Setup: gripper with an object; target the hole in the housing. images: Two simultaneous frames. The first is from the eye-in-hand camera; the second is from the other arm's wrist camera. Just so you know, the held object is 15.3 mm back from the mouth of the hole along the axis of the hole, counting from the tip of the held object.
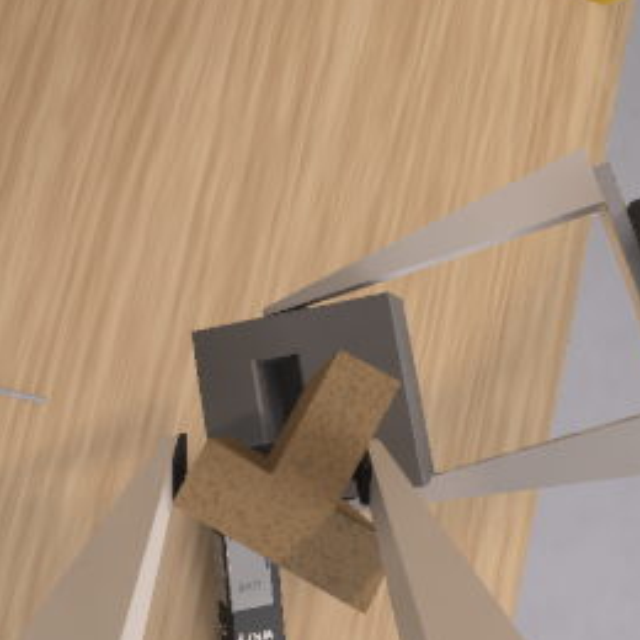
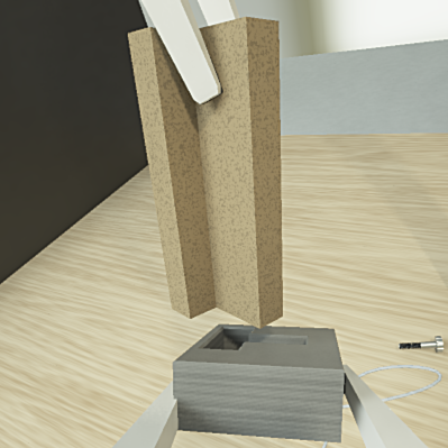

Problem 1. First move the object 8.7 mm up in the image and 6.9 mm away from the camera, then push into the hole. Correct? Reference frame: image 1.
Not yet. Swing the object's tail end 19° away from the camera, pivoting on its leading end. Turn it 38° counterclockwise, as seen from its tail end. Then make that move, and slide it straight in.
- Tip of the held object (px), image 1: (297, 448)
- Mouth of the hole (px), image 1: (285, 422)
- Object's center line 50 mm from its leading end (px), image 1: (305, 453)
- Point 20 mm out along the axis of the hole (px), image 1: (266, 424)
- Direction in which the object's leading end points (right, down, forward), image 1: [-0.01, 0.15, 0.99]
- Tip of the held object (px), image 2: (238, 306)
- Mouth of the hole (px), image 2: (259, 338)
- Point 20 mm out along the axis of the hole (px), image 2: (259, 294)
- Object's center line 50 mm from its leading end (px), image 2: (229, 190)
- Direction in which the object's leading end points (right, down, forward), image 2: [0.04, 0.89, 0.46]
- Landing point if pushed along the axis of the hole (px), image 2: (237, 340)
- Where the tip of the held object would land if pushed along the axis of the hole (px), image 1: (310, 445)

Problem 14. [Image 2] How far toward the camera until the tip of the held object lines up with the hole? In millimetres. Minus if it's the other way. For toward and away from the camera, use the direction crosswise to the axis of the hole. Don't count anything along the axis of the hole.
-5.6

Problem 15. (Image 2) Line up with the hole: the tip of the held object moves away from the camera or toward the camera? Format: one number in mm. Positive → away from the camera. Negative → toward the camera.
+5.6
